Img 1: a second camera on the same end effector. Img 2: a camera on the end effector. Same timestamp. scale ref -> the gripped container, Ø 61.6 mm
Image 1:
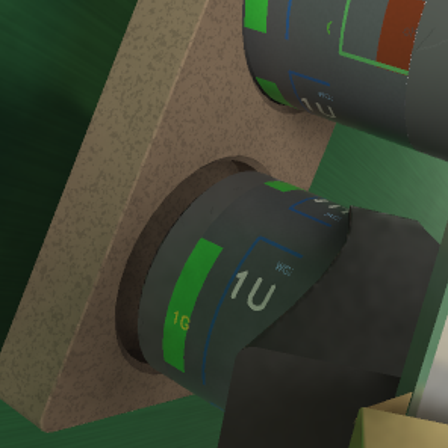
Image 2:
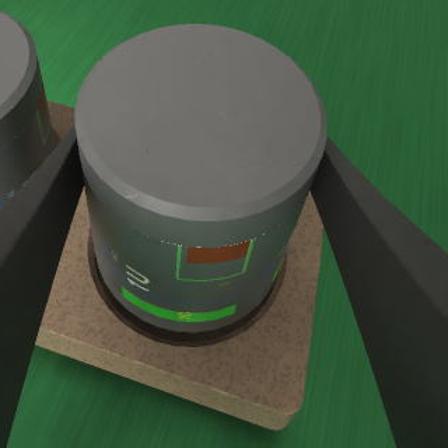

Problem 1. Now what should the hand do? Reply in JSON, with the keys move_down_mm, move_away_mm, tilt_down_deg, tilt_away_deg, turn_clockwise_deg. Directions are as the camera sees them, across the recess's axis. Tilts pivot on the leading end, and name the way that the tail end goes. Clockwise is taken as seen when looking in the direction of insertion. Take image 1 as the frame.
{"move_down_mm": -0.1, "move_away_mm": 0.3, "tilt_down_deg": 0, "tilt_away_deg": 0, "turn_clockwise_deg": 0}
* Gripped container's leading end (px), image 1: (216, 271)
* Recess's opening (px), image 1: (209, 267)
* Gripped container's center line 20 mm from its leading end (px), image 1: (274, 300)
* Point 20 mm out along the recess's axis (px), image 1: (265, 296)
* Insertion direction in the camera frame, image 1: [-0.85, -0.37, 0.37]
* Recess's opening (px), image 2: (187, 239)
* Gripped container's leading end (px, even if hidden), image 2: (188, 235)
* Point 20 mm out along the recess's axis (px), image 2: (191, 208)
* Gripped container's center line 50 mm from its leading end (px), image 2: (197, 145)
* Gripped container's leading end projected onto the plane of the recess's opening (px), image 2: (187, 240)
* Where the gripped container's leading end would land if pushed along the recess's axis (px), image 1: (208, 267)
